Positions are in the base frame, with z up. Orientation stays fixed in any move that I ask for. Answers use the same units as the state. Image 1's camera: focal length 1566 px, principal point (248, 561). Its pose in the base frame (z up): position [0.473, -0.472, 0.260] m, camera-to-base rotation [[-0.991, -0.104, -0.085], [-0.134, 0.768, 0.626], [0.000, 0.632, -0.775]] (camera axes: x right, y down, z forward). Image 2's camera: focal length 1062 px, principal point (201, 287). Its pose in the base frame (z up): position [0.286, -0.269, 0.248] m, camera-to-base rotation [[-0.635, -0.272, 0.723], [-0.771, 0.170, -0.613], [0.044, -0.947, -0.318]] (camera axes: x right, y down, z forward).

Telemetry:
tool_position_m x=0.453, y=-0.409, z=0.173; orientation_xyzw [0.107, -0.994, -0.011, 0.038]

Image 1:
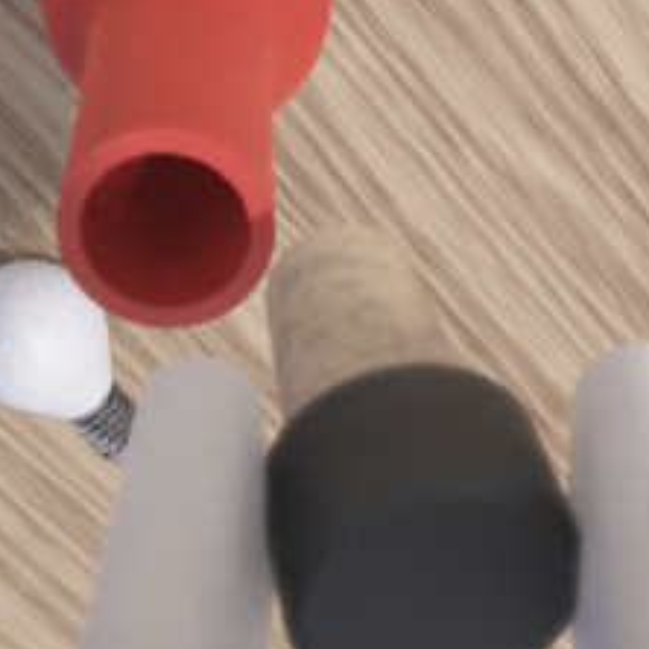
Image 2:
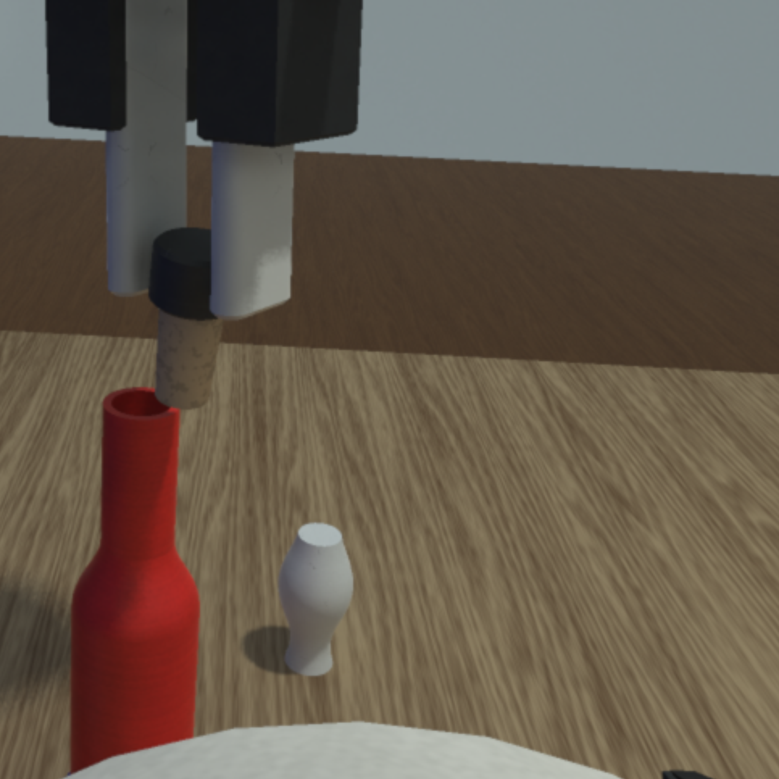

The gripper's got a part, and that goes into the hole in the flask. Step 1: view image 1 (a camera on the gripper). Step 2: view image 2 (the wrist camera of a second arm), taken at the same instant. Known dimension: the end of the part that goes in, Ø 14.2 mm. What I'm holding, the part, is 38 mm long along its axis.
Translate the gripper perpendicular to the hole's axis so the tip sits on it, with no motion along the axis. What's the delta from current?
x=0.015, y=0.001, z=0.000
